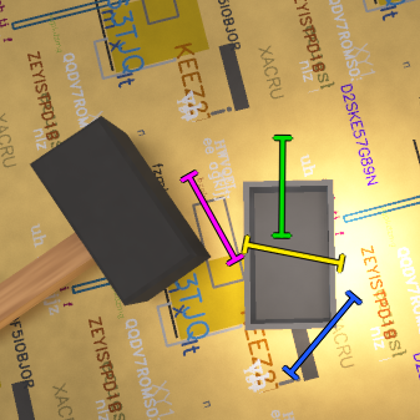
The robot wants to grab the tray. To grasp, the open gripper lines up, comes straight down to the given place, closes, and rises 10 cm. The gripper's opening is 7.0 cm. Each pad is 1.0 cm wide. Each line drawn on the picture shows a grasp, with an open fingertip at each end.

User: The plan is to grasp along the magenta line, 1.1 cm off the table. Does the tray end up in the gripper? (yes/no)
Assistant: no
